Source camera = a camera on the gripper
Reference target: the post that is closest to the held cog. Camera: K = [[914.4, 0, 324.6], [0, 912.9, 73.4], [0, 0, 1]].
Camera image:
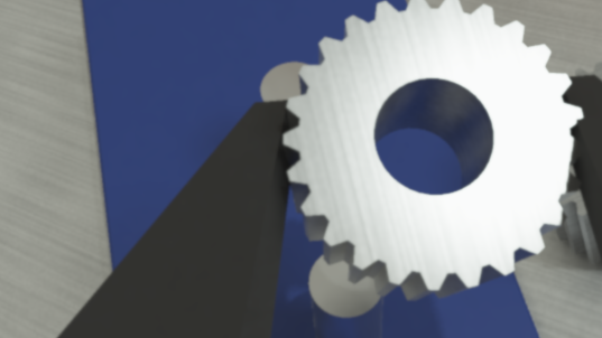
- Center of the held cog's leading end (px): x=412, y=176
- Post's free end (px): x=346, y=281
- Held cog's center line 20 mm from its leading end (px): x=429, y=143
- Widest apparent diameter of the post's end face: 75 px
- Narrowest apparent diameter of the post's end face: 70 px
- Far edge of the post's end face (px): x=347, y=247
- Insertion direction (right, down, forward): [0.04, 0.59, 0.80]
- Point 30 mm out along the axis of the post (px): x=342, y=186
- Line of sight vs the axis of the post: 24 deg
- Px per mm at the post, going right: 6.4
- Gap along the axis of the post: 31.6 mm
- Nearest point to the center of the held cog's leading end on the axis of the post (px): x=342, y=180
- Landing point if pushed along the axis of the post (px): x=404, y=277
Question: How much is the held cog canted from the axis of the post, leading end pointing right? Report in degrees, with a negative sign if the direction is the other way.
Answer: -3
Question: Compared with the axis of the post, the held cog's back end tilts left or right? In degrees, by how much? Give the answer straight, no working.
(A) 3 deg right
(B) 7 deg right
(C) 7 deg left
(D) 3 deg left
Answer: A
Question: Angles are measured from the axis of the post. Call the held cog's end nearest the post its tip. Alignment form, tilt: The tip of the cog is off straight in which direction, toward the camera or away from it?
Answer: The tip is off straight by 20° away from the camera.
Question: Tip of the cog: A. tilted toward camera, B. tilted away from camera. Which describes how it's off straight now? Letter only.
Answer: B
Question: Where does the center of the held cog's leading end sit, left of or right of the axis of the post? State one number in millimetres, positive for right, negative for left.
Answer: 9.0
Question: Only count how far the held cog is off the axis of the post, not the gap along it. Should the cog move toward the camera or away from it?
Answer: toward
